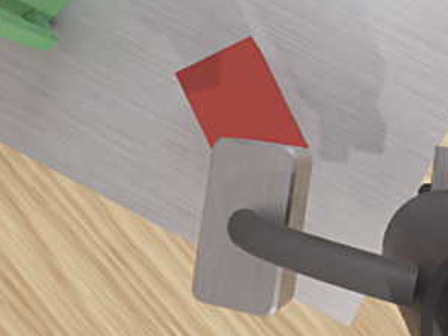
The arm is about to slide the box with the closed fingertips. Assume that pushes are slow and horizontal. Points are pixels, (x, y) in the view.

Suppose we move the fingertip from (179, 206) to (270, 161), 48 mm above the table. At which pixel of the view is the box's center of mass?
(246, 112)

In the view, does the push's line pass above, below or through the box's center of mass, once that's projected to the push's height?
Below it

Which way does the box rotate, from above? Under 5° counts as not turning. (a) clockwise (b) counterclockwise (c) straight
b
